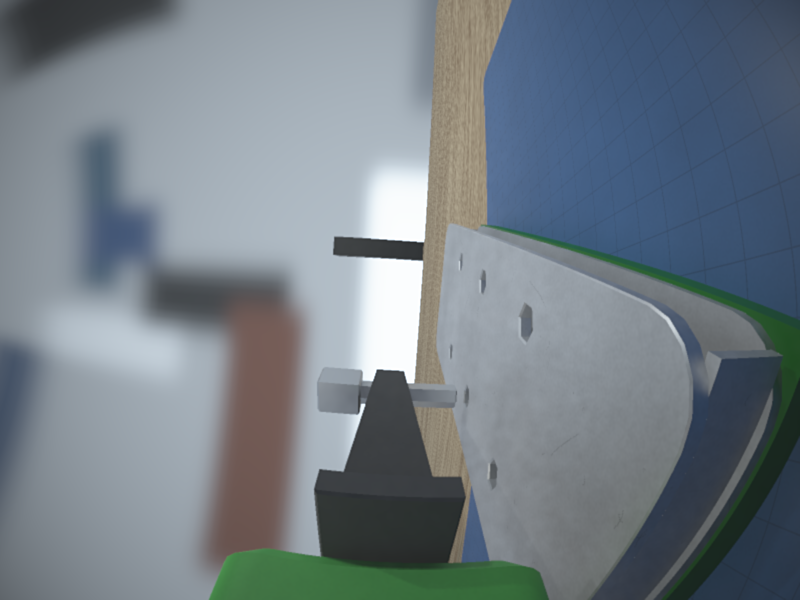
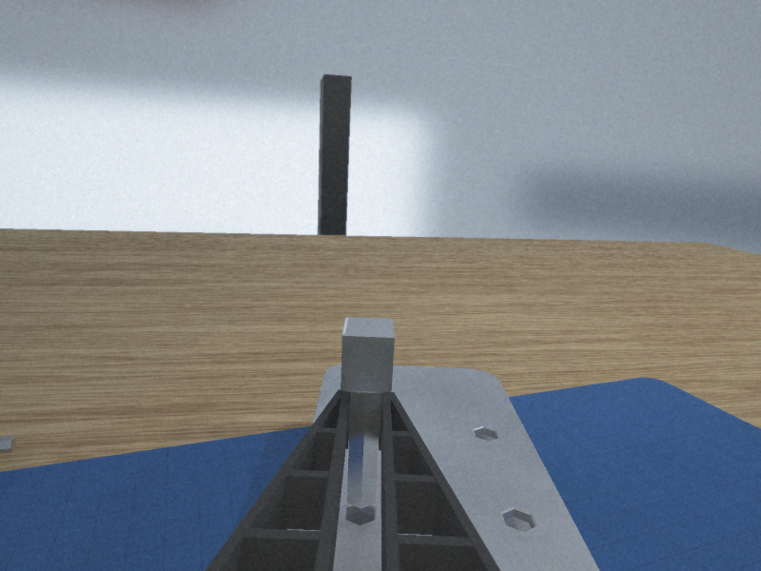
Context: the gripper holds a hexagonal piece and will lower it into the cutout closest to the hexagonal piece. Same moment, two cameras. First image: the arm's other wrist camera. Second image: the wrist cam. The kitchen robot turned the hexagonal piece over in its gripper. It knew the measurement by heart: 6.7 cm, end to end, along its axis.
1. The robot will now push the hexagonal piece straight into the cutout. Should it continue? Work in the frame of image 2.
Yes. It's lined up and straight, so slide it straight in.
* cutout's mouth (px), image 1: (466, 397)
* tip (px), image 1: (454, 396)
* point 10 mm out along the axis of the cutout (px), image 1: (446, 396)
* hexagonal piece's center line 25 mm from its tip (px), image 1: (405, 394)
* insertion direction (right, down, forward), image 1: [1.00, 0.06, 0.02]
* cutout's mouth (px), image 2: (360, 512)
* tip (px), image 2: (361, 499)
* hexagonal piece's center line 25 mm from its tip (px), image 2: (363, 438)
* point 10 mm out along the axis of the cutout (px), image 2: (361, 489)
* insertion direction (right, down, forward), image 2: [-0.05, 0.97, 0.26]
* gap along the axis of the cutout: 5.8 mm
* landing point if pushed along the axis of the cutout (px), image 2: (360, 512)
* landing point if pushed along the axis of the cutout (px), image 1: (466, 396)
